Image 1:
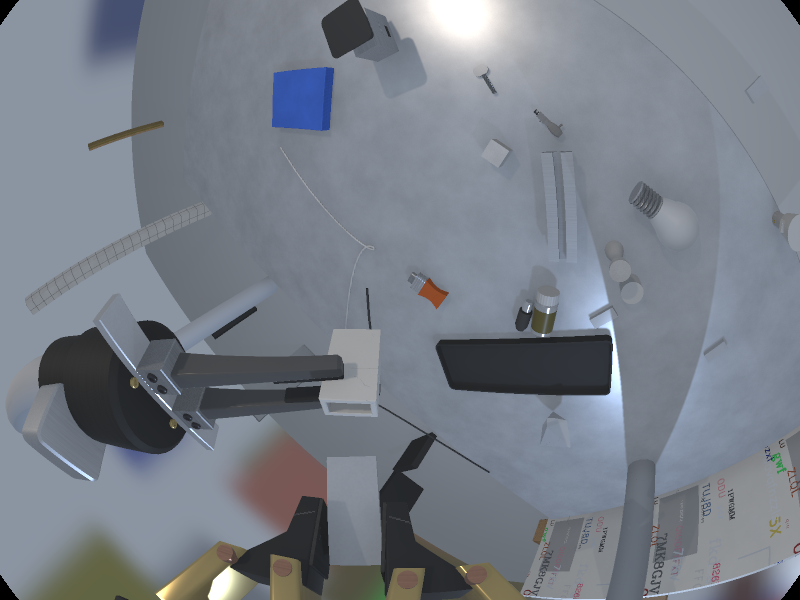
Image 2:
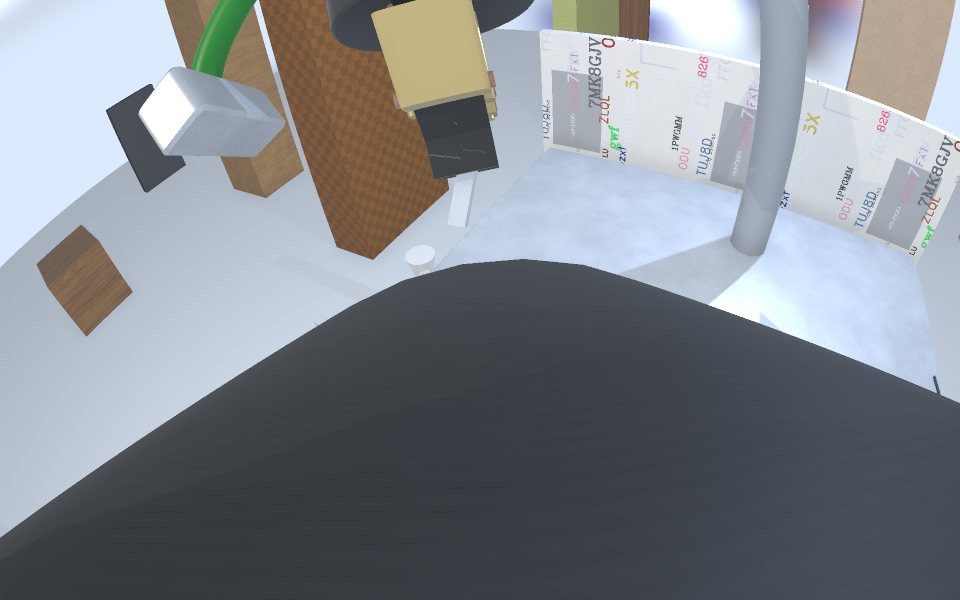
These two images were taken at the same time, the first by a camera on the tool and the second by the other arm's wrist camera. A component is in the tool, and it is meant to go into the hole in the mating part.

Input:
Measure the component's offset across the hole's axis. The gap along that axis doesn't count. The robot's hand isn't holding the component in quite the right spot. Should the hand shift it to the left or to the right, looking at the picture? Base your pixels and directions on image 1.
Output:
It should shift it to the left.
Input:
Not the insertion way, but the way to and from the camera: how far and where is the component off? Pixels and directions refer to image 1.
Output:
12.1 mm too close to the camera
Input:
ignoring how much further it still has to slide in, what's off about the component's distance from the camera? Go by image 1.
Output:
it's too close
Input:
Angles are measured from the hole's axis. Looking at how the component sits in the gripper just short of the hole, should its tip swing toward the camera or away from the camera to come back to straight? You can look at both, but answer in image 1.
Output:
Its tip should swing 10° away from the camera.
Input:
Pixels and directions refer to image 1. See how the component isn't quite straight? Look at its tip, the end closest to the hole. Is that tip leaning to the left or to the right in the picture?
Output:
Left
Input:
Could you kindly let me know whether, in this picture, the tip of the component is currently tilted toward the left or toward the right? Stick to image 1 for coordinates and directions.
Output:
The tip is tilted toward the left.
